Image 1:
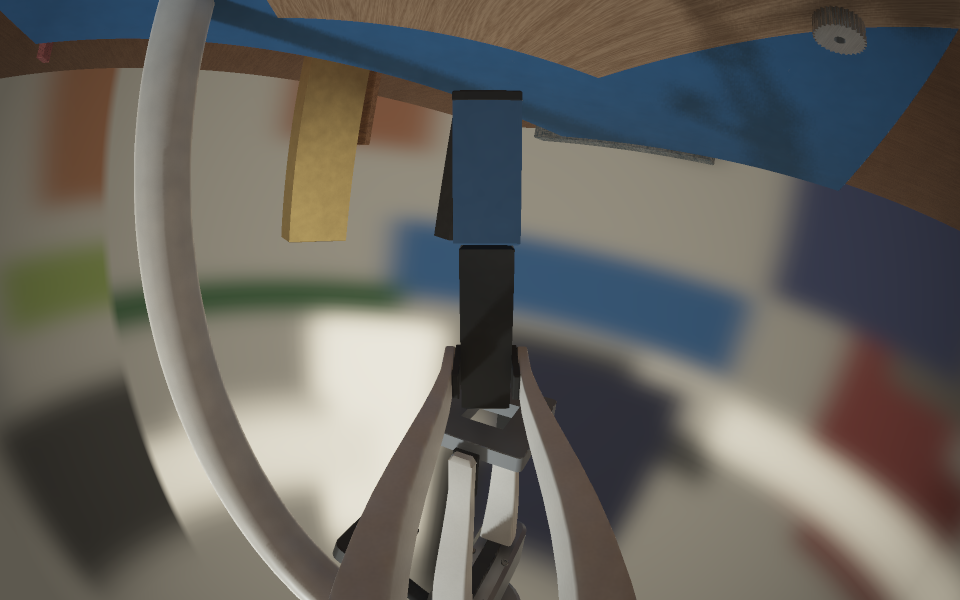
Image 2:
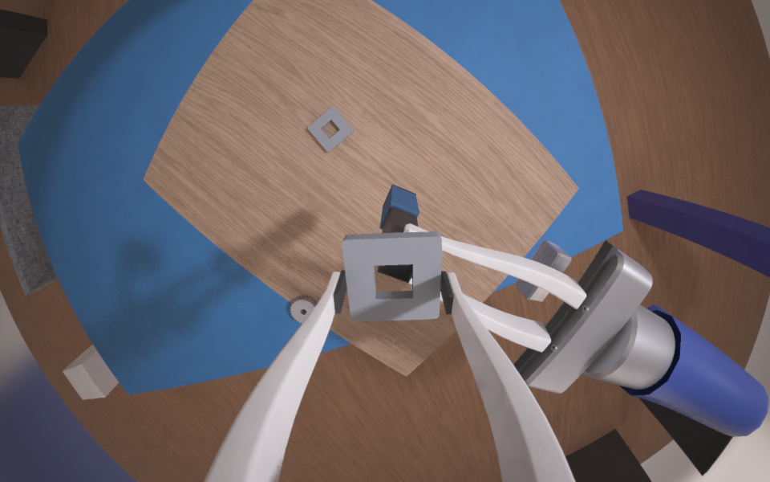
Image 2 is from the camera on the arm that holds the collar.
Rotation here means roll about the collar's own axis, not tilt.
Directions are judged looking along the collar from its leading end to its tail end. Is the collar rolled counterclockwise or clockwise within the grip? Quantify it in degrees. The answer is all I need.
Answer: Clockwise, 2 degrees
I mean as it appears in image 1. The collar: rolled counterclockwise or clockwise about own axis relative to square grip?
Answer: Clockwise
